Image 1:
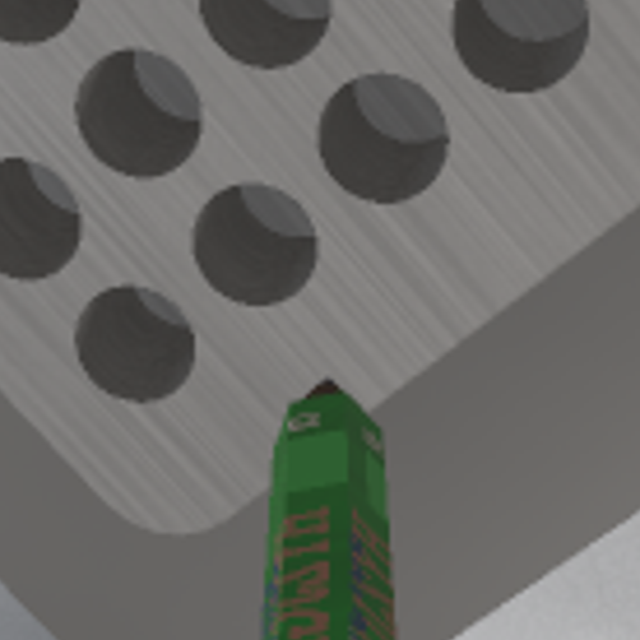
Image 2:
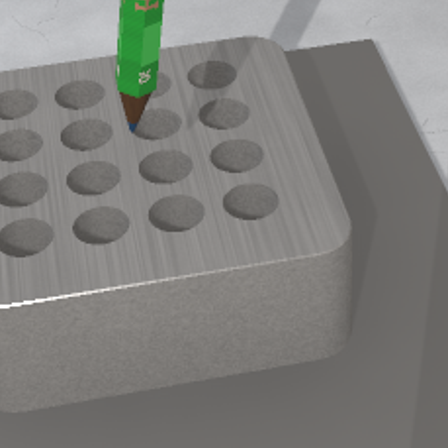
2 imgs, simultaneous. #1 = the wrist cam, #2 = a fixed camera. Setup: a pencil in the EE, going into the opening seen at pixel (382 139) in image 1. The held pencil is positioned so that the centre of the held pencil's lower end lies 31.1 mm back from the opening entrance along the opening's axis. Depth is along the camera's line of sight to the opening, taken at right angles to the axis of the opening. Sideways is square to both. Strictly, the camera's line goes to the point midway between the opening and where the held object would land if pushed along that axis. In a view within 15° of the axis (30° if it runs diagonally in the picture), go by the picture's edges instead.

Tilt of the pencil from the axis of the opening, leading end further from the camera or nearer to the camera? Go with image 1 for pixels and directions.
Further
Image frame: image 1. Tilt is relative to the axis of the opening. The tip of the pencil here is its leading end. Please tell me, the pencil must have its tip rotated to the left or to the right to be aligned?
To the right.
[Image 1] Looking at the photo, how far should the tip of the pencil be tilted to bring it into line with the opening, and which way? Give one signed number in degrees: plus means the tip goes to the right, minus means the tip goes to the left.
8°
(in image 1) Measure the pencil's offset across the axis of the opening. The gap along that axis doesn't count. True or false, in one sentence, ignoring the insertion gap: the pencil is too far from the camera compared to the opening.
True, it is too far from the camera.
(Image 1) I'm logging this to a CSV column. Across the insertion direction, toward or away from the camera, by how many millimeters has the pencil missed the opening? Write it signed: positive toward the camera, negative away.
-11.2
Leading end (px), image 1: (327, 382)
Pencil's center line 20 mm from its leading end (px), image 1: (327, 480)
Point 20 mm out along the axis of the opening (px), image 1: (349, 200)
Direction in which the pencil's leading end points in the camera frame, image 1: [0.00, -0.42, 0.91]
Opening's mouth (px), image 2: (176, 213)
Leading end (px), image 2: (132, 130)
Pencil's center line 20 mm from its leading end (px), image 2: (138, 53)
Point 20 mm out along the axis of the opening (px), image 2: (169, 141)
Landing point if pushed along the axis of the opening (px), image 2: (145, 246)
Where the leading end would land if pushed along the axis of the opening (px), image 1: (381, 264)
